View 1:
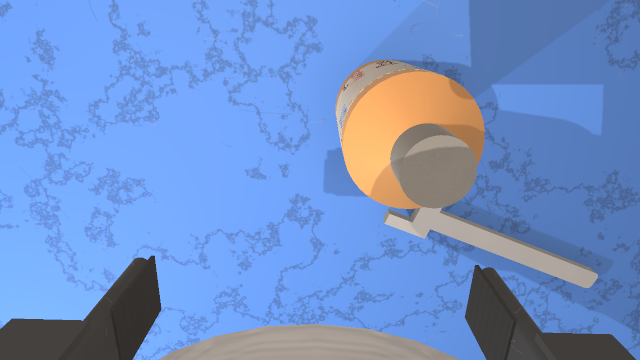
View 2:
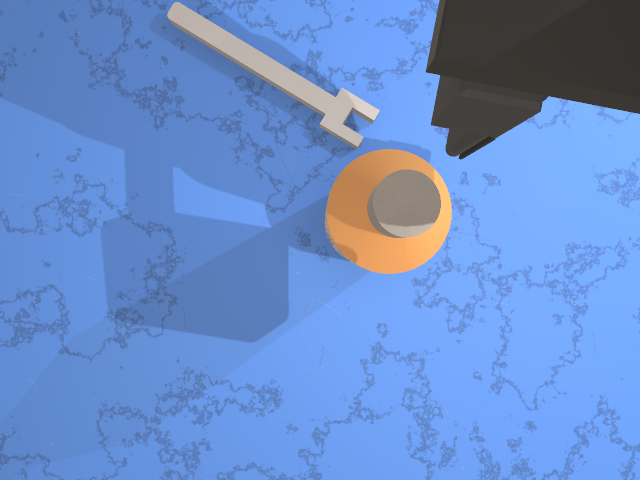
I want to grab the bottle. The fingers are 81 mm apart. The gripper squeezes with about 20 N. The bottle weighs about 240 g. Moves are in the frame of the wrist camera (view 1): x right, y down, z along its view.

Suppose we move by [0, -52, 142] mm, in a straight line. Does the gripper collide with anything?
Yes.

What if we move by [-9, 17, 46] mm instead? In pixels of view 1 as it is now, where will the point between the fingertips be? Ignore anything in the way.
[293, 300]

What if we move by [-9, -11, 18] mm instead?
[287, 236]
